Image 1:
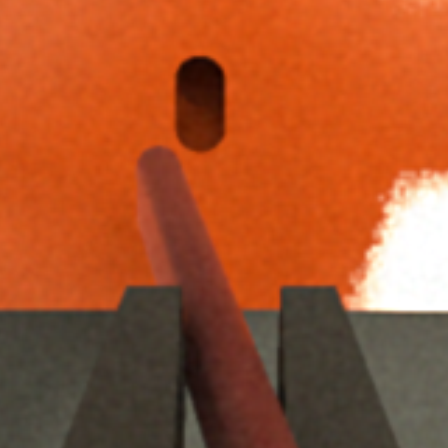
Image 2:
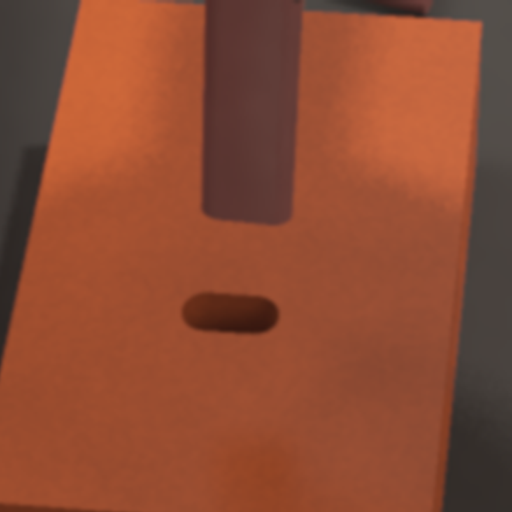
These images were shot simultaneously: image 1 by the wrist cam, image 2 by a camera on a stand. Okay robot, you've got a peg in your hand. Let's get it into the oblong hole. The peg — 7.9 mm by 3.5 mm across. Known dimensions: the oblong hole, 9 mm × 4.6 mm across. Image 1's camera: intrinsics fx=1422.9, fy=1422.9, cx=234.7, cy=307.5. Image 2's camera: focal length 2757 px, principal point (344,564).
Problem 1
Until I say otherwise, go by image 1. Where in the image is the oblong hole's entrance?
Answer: (200,104)

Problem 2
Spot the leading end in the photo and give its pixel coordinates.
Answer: (158,192)

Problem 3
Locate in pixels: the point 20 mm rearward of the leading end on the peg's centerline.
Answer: (195,298)

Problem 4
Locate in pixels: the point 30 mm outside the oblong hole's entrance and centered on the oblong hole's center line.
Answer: (190,214)

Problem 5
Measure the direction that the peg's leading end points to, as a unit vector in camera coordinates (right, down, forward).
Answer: [-0.17, -0.43, 0.89]

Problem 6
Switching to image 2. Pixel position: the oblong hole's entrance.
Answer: (230,313)

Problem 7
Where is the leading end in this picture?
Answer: (246,210)

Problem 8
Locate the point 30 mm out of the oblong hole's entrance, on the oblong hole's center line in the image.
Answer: (214,78)

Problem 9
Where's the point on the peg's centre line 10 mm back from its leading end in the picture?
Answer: (250,114)

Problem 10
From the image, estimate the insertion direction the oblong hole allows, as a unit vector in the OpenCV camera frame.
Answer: [0.01, 0.57, 0.82]

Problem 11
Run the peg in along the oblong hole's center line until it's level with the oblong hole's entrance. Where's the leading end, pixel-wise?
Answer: (254,340)

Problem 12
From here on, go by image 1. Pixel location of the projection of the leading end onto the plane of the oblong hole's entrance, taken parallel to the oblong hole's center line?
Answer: (168,131)

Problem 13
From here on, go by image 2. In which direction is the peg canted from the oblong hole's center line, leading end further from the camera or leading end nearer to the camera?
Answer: nearer

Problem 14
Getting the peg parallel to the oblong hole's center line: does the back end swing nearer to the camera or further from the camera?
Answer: nearer

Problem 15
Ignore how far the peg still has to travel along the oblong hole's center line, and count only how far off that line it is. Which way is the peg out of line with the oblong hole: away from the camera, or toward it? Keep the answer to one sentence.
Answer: It is out of line toward the camera.

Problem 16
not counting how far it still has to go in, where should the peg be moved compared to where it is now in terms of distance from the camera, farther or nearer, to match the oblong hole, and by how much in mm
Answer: farther, 3.4 mm

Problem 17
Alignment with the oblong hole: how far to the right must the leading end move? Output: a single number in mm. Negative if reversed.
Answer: -2.0

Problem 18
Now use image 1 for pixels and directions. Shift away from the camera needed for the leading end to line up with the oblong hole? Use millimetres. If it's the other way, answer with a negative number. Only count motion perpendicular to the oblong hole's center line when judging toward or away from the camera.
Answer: -2.9

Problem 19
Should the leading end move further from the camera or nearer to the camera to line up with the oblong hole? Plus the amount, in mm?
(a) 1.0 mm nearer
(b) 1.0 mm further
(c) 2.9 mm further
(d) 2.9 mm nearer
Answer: d

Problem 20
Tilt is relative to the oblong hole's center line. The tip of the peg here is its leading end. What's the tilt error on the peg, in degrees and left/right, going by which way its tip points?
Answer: 10° left

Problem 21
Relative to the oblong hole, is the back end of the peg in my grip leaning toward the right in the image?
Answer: Yes
